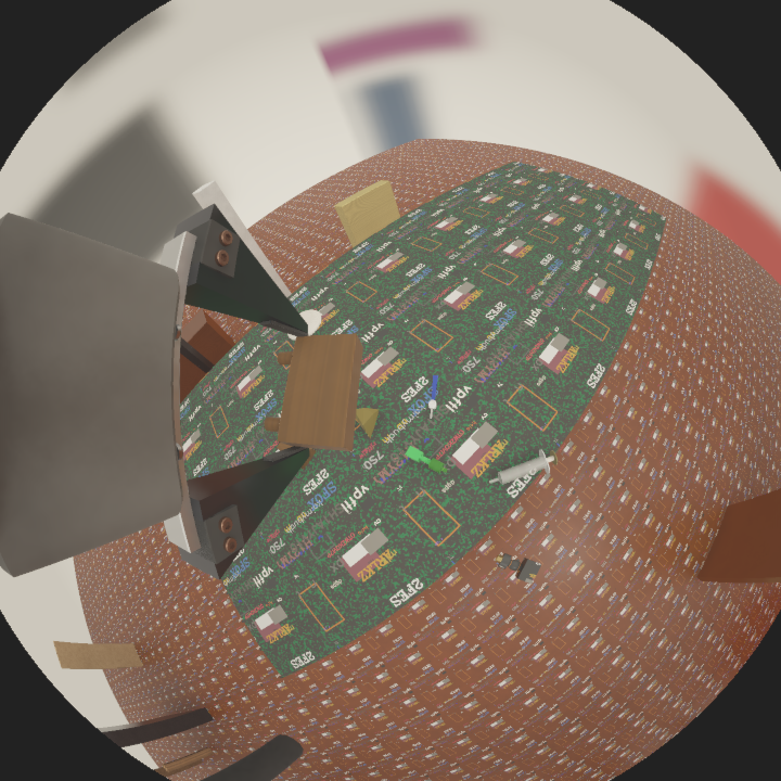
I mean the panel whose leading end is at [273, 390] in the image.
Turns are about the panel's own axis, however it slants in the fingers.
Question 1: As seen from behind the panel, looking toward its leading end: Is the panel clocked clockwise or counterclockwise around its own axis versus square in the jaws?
Clockwise
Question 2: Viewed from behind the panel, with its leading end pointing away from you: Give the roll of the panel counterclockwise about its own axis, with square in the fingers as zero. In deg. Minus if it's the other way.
-19
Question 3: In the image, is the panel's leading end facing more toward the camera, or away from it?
Away
